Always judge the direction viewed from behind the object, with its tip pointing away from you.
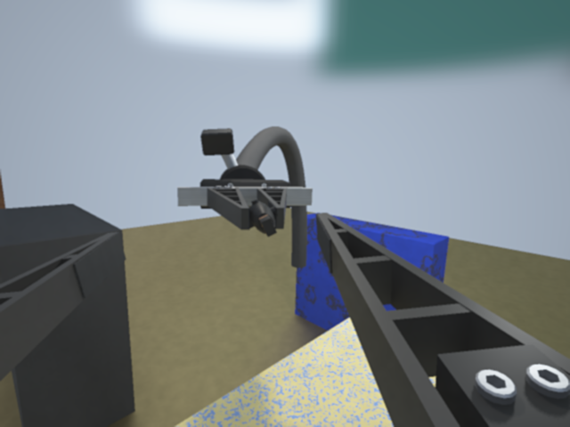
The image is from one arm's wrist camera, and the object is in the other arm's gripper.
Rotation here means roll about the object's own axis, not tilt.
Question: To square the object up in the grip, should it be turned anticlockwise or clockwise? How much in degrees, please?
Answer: anticlockwise, 25°
